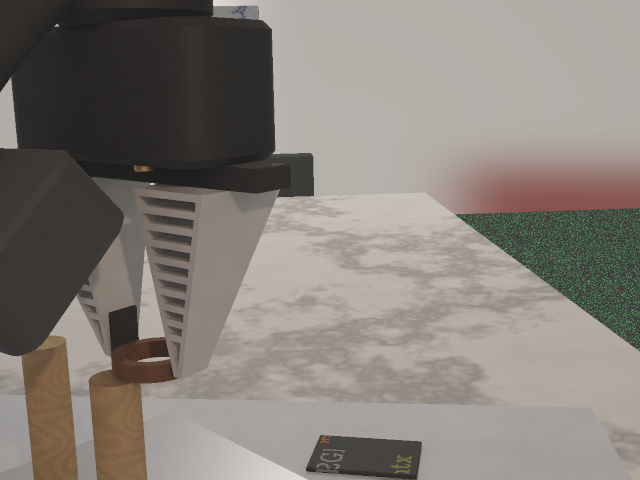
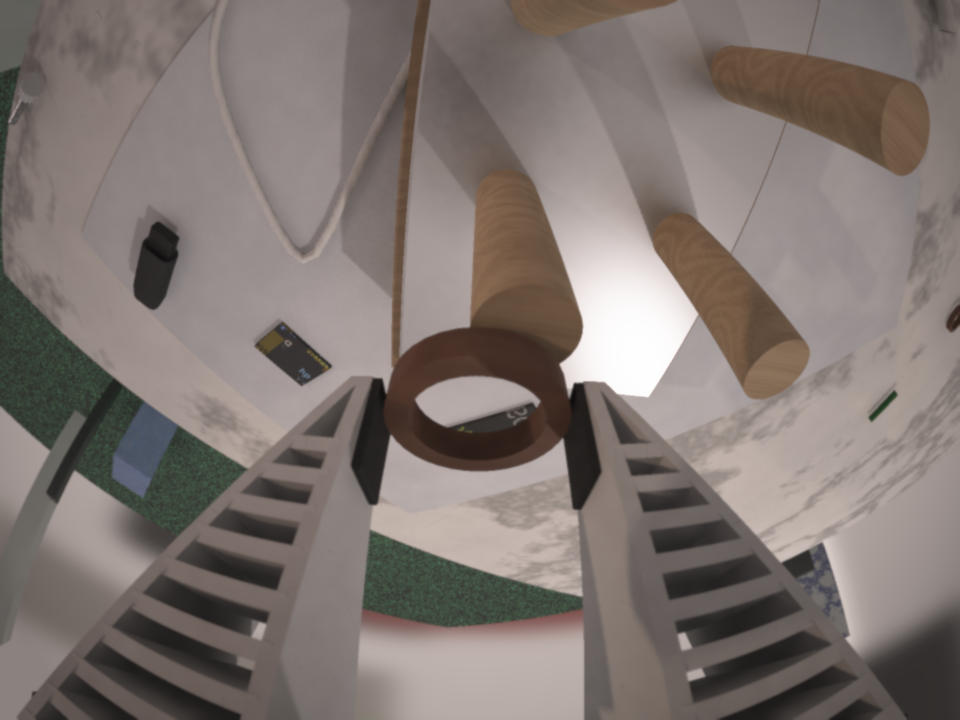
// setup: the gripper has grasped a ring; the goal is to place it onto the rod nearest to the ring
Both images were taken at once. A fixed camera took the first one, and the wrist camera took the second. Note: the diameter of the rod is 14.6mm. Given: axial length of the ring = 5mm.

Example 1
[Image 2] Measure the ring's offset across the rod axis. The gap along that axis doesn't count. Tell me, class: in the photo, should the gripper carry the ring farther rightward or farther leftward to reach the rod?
It should carry it farther rightward.

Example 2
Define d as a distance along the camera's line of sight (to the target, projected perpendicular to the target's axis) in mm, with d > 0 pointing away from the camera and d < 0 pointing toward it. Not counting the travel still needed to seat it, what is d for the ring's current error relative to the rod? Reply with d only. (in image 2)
10.0

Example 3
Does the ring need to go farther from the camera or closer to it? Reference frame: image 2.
Closer to the camera, by 10.0 mm.
